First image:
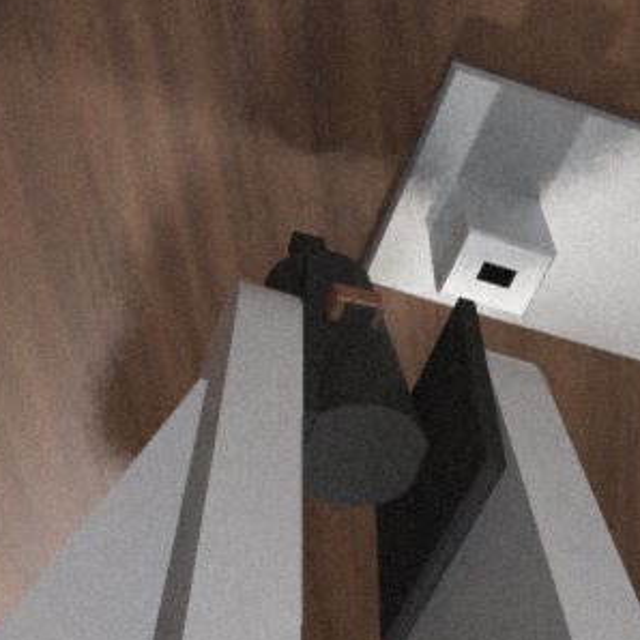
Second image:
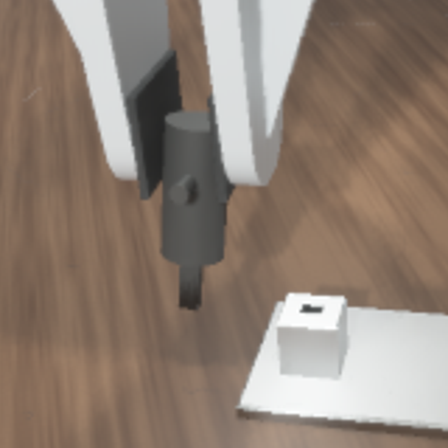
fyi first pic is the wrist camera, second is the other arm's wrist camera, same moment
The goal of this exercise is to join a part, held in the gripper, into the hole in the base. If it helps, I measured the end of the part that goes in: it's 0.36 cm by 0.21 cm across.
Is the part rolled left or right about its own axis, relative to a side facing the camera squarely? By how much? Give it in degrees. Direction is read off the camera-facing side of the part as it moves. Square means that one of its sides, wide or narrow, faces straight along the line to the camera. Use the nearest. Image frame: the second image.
Unclear from this view: somewhere between 42° left and 12° right. A closer look or another angle would help.

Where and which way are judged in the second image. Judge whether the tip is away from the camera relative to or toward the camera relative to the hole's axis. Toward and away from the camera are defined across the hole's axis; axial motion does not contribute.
Away

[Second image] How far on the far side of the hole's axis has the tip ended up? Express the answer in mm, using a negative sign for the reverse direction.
4.1

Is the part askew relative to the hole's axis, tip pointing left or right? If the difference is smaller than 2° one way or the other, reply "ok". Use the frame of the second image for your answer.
Left

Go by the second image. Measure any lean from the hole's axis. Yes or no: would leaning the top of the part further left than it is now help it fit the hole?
yes

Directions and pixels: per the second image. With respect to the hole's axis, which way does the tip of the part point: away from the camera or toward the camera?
Toward

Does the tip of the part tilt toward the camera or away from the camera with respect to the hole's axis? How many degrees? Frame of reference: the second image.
Toward, 5°

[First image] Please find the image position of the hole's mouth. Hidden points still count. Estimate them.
x=496, y=275

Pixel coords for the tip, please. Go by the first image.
x=305, y=242

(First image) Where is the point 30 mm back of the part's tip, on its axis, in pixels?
x=348, y=417

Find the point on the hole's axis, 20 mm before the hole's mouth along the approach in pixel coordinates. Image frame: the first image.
x=525, y=399

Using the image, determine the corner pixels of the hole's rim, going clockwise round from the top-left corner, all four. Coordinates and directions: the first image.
x=484, y=260, x=518, y=271, x=508, y=289, x=475, y=279

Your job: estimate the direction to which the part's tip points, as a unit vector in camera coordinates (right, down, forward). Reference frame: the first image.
[-0.16, -0.38, 0.91]

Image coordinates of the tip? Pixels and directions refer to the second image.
x=189, y=306

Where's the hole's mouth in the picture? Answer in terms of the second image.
x=311, y=309

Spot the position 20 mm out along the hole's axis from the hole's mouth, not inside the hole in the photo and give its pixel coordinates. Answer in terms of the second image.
x=306, y=210

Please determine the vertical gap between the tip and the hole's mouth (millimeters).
0.5 mm

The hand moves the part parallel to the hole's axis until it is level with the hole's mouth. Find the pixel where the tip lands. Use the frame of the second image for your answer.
x=190, y=308

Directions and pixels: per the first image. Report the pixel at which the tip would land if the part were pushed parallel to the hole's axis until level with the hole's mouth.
x=305, y=239

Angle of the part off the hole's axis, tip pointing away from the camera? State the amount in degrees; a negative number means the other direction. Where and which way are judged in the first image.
4
